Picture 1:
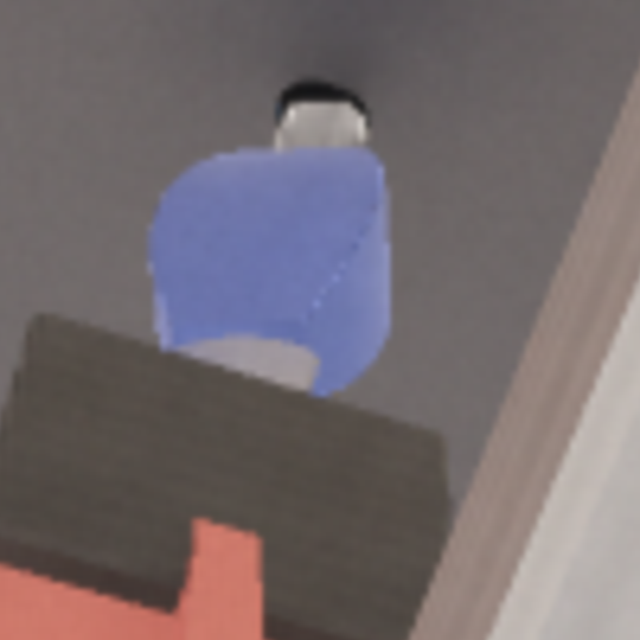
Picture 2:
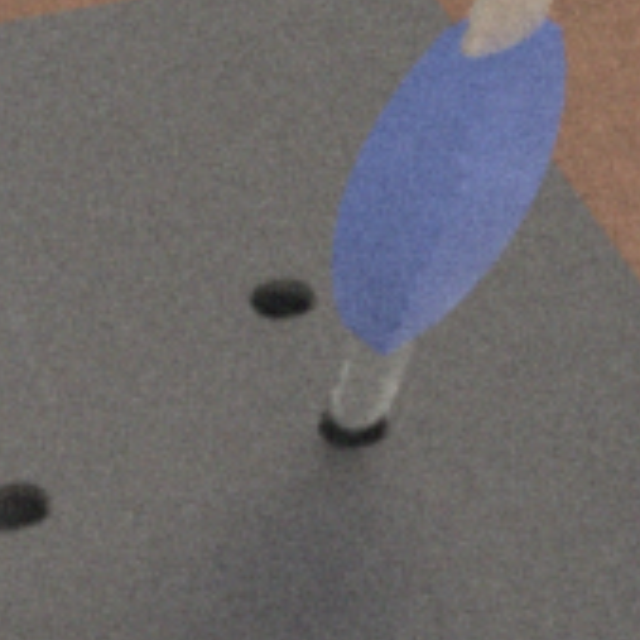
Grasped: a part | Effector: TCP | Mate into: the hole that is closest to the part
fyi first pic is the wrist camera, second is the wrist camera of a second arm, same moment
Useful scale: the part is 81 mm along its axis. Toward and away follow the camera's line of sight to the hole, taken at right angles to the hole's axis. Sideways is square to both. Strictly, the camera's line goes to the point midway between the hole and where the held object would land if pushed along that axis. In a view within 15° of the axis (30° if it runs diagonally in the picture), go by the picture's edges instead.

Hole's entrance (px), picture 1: (322, 117)
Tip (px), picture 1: (323, 129)
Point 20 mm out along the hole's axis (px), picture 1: (301, 202)
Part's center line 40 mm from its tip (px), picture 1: (255, 321)
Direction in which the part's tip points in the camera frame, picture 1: [0.09, -0.45, 0.89]
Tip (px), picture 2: (358, 408)
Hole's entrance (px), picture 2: (353, 425)
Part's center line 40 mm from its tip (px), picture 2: (477, 98)
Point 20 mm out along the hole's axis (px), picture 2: (399, 294)
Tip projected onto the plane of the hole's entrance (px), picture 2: (351, 427)
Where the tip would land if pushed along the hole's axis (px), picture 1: (326, 116)
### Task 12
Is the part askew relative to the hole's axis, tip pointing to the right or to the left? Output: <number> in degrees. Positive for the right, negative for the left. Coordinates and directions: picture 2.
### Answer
-1
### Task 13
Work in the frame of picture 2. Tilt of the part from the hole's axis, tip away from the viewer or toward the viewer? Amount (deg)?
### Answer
Toward, 2°
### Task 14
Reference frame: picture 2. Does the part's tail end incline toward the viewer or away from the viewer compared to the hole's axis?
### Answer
Away
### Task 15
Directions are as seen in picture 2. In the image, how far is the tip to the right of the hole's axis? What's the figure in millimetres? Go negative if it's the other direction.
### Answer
0
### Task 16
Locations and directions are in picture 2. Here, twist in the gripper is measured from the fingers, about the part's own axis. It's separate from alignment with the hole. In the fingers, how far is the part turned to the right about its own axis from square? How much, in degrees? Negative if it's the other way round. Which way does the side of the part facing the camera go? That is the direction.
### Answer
22
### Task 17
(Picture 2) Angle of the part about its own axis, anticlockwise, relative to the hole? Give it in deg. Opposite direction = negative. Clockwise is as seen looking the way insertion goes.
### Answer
22
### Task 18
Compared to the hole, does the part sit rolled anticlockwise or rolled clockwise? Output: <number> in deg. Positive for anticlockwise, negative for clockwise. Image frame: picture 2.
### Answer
22
